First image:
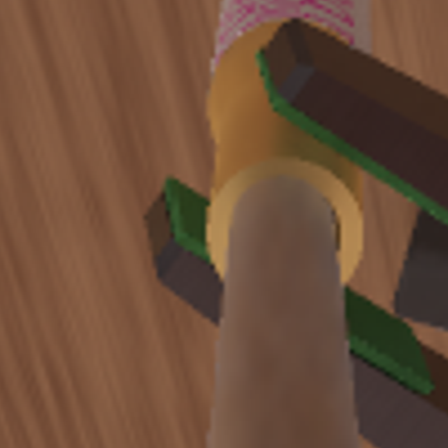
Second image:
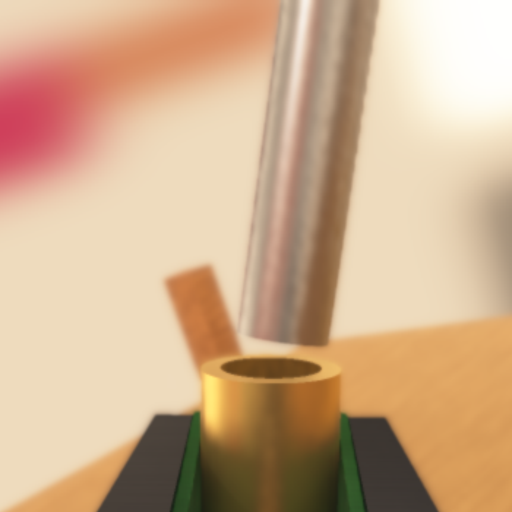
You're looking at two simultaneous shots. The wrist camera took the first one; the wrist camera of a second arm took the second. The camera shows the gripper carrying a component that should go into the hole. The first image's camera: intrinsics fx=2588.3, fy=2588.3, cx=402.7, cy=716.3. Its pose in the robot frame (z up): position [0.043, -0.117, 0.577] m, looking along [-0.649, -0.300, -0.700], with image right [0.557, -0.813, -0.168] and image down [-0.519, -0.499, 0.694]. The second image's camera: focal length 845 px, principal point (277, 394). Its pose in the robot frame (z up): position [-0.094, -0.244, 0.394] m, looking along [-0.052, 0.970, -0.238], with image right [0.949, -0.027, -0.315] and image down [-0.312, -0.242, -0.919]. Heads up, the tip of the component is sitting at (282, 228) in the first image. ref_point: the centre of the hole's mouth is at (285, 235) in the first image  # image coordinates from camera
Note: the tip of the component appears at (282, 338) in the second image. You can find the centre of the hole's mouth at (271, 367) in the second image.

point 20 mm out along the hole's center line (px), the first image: (281, 308)
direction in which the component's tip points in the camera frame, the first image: [-0.04, -0.36, 0.93]
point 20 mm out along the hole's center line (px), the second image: (273, 169)
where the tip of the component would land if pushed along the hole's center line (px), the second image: (282, 365)
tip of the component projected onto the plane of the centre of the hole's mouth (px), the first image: (283, 218)

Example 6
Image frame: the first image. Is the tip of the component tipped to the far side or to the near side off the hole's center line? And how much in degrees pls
8° to the far side

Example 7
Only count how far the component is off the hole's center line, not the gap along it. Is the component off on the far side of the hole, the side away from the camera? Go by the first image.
No

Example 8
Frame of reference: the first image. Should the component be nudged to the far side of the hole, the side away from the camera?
Yes

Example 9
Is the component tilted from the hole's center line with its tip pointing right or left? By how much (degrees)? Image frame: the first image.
1° left

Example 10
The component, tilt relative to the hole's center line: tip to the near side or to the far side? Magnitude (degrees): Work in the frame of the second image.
4° to the near side

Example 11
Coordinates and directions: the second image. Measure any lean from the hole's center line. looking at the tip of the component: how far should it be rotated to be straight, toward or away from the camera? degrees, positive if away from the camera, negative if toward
+4°

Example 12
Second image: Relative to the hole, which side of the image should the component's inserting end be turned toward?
Right

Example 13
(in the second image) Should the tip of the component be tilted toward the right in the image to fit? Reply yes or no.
yes
